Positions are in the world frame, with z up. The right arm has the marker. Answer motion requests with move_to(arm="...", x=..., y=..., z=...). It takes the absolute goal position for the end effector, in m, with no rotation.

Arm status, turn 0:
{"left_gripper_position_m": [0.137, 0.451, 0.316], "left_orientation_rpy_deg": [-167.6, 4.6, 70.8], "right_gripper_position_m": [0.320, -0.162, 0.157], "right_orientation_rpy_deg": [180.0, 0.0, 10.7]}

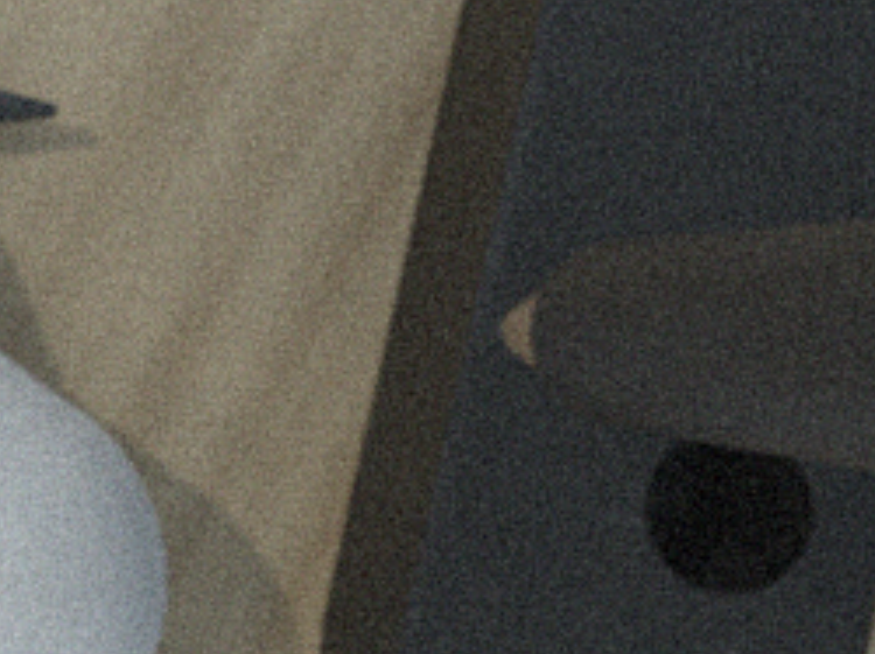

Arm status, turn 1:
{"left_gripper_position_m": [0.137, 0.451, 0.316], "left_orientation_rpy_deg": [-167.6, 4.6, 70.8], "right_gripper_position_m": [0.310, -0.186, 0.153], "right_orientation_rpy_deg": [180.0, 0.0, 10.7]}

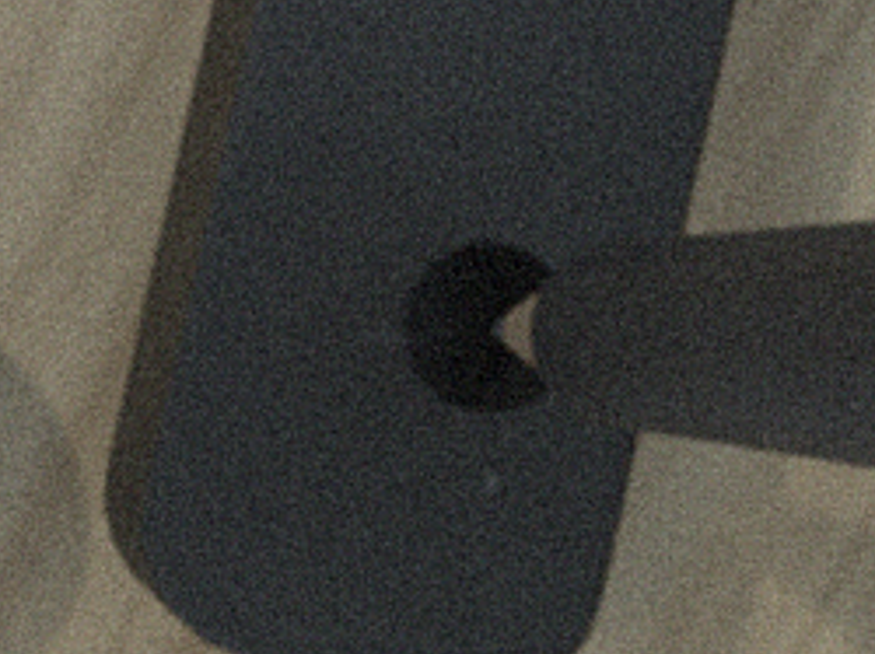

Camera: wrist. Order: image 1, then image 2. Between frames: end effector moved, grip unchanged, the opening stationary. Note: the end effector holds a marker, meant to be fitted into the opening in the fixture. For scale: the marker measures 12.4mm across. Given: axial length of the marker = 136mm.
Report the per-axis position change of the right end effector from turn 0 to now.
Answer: [-0.010, -0.024, -0.004]
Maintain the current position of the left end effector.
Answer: move_to(arm="left", x=0.137, y=0.451, z=0.316)
